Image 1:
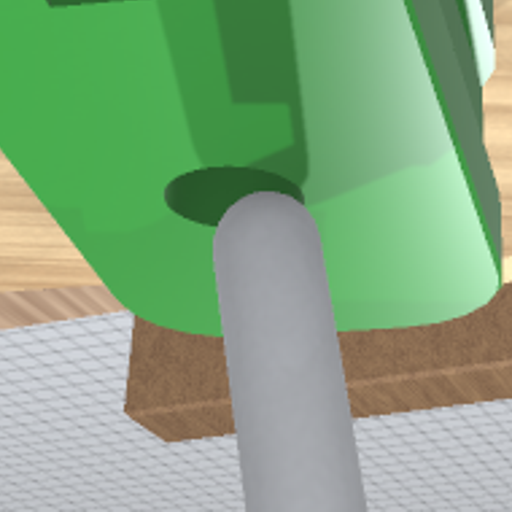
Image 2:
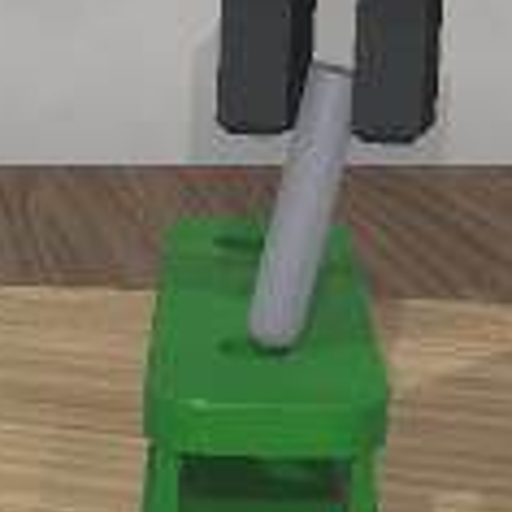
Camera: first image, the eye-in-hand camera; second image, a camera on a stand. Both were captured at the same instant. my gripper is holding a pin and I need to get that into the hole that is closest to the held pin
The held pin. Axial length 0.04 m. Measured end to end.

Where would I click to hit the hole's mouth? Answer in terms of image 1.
(234,198)
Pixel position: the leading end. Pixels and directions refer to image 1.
(259,198)
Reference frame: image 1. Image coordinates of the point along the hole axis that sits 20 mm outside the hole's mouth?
(213,485)
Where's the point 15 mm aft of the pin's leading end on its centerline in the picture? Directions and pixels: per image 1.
(290,404)
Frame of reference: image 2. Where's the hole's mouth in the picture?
(254,348)
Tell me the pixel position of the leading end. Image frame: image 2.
(268,345)
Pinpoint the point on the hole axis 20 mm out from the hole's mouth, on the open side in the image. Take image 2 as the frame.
(260,207)
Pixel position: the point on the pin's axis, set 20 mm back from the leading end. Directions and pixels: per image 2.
(303,209)
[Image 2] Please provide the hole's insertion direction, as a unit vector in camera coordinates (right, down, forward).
[-0.05, 0.98, 0.21]
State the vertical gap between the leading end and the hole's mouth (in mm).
0
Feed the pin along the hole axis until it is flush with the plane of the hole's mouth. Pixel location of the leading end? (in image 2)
(268,347)
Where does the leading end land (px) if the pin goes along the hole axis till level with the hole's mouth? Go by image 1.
(259,194)
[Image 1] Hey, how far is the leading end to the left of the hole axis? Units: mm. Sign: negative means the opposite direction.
-2
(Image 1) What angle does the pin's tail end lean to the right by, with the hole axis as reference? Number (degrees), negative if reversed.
11
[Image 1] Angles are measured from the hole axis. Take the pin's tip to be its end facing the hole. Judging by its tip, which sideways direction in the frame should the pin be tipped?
Right
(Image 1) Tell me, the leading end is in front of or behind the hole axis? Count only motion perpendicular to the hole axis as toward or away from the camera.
In front
